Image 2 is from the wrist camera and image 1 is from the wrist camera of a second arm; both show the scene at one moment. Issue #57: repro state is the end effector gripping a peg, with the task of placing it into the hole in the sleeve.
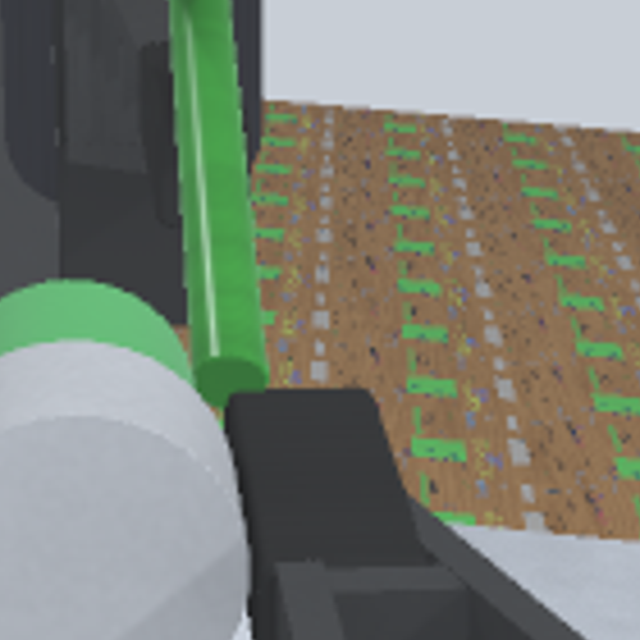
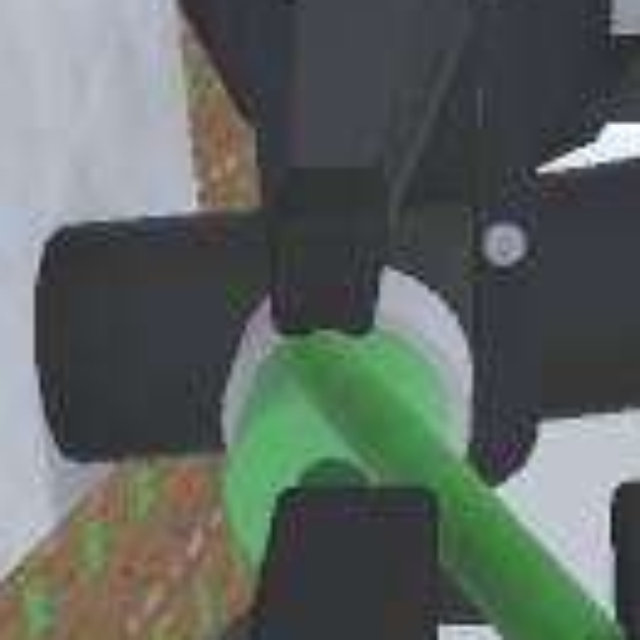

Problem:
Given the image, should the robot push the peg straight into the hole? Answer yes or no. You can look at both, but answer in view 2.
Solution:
No. Tilt the peg's rear end 19° left and 5° to the far side, pivoting on its tip. Move the peg 3 mm right and 10 mm to the far side. Then slide it straight in.

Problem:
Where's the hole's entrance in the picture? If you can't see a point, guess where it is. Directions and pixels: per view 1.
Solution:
x=69, y=393

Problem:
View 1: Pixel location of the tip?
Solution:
x=230, y=383

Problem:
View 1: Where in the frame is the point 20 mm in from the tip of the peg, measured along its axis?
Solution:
x=214, y=191

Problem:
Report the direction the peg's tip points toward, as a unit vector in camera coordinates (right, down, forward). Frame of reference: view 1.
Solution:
[0.02, 0.60, -0.80]

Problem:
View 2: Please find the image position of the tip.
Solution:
x=322, y=362

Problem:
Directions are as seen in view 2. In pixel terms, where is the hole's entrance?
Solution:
x=333, y=493

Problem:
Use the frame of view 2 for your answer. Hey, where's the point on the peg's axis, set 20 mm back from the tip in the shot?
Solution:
x=409, y=461

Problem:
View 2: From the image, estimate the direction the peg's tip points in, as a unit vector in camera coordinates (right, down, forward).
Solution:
[-0.36, -0.24, 0.90]

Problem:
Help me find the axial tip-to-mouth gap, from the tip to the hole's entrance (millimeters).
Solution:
2

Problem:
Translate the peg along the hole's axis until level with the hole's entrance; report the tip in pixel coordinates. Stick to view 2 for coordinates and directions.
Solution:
x=324, y=355

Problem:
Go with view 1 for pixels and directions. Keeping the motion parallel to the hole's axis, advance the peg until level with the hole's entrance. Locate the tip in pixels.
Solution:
x=232, y=393

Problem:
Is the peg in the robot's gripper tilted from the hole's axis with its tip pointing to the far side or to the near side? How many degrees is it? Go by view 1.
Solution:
20° to the far side

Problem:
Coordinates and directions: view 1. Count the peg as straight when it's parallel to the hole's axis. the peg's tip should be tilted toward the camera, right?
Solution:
yes

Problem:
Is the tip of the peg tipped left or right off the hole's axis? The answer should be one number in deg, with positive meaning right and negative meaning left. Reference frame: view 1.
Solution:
-3

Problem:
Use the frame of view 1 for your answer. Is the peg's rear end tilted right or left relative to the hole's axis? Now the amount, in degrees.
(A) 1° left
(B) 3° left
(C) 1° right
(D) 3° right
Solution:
D
